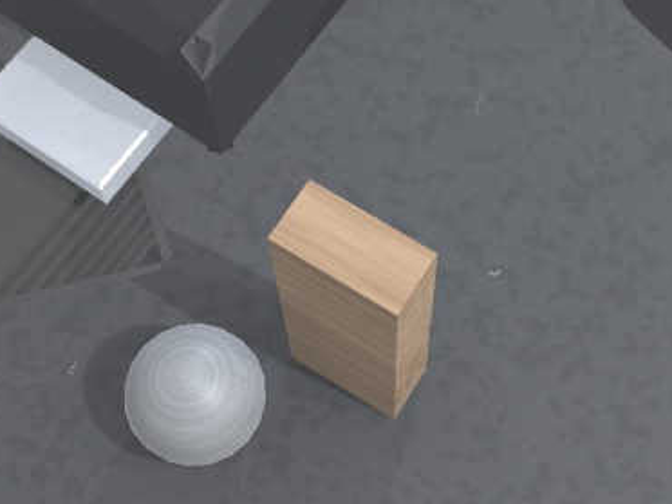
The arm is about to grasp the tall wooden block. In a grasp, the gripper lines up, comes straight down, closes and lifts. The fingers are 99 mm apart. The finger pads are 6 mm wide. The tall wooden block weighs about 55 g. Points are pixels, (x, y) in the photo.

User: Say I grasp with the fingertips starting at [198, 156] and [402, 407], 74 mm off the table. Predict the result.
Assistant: It slips out as the fingers close.
